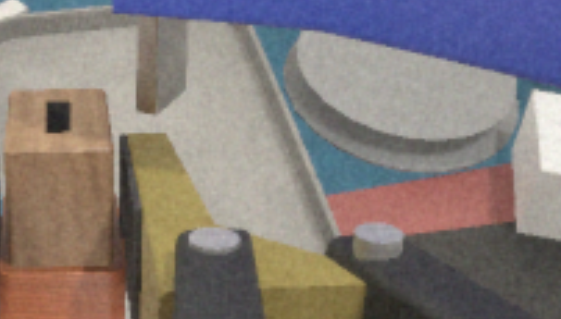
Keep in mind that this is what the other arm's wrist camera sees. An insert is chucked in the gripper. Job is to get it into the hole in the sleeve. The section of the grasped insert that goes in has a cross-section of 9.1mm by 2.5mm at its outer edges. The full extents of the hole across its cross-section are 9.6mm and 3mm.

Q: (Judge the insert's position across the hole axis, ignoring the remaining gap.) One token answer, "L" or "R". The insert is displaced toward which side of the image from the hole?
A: R

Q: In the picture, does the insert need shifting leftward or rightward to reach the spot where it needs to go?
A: It needs shifting leftward.

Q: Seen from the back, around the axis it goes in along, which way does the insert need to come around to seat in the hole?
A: Counterclockwise

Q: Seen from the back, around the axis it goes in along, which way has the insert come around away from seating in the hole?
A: Clockwise
